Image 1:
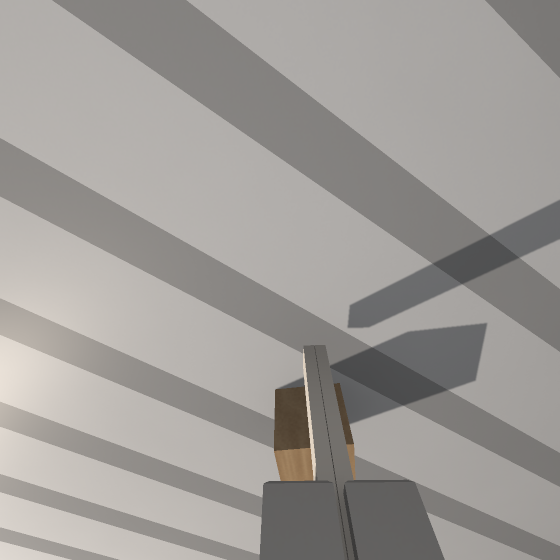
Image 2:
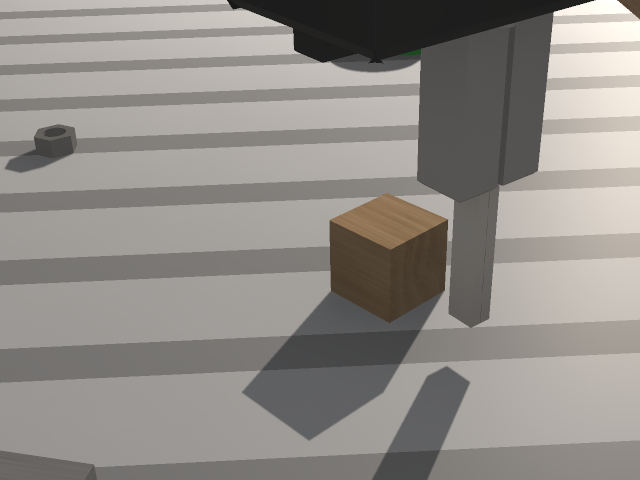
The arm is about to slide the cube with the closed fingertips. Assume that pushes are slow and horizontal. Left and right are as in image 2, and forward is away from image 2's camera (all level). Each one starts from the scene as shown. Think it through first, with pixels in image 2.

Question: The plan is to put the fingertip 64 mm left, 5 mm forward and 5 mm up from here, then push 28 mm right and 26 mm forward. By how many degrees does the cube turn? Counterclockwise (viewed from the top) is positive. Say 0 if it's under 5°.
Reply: Center of mass: [388, 255]
Path: [253, 299] to [344, 253]
Looking along the push, its line passes 11 mm left of the center of mass.
Pushing on the left turns it clockwise.
Answer: -14

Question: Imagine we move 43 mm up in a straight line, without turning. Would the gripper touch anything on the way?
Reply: Path of the gripper's tip: [468, 316] to [477, 186]
Height above the table: 9 mm to 52 mm
Nothing is in the way.
Answer: No

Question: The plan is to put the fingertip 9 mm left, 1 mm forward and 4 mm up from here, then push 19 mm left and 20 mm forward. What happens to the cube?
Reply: Center of mass: [388, 255]
Path: [438, 303] to [372, 270]
Looking along the push, its line passes 9 mm left of the center of mass.
Pushing on the left turns it clockwise.
Answer: It slides, and turns clockwise by about 30° (seen from above).

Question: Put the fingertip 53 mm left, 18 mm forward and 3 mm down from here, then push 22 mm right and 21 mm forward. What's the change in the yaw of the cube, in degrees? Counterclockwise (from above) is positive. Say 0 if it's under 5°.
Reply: Center of mass: [388, 255]
Path: [292, 296] to [359, 261]
Looking along the push, its line passes 13 mm left of the center of mass.
Pushing on the left turns it clockwise.
Answer: -39

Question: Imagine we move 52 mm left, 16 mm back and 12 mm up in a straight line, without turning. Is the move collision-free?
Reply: Path of the gripper's tip: [468, 316] to [292, 315]
Height above the table: 9 mm to 21 mm
Nothing is in the way.
Answer: Yes

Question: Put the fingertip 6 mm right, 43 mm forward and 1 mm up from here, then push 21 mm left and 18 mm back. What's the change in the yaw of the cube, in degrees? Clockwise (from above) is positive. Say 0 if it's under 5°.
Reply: Center of mass: [388, 255]
Path: [470, 243] to [412, 271]
Looking along the push, its line passes 8 mm left of the center of mass.
Pushing on the left turns it clockwise.
Answer: 23
